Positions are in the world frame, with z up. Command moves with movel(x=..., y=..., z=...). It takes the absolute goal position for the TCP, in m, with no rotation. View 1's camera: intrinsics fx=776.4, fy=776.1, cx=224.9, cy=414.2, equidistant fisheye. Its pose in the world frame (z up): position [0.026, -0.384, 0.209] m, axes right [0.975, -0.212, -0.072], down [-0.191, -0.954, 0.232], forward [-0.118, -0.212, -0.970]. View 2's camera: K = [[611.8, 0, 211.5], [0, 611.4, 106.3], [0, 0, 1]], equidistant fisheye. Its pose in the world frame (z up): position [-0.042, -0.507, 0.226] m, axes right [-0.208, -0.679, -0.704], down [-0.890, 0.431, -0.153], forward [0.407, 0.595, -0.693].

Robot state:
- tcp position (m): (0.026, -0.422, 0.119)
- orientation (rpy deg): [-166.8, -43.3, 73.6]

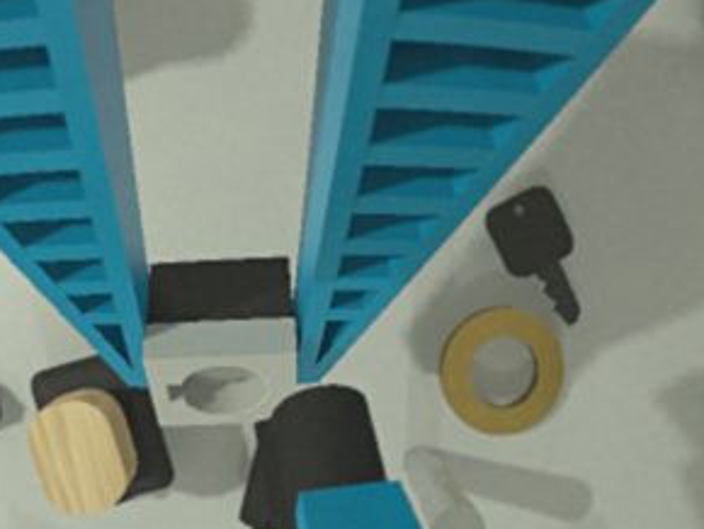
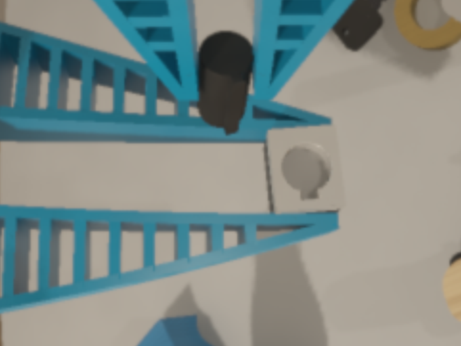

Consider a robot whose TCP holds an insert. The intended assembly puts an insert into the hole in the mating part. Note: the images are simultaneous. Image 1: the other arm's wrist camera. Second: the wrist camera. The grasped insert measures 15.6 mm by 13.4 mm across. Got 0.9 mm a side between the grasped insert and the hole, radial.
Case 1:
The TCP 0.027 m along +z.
movel(x=0.026, y=-0.422, z=0.146)
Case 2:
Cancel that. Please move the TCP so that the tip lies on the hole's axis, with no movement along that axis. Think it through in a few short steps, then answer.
Now at (0.026, -0.422, 0.119)
Move by (-0.018, -0.015, -0.017)
x: 0.026 - 0.018 = 0.008
y: -0.422 - 0.015 = -0.437
z: 0.119 - 0.017 = 0.102
Answer: movel(x=0.008, y=-0.437, z=0.102)
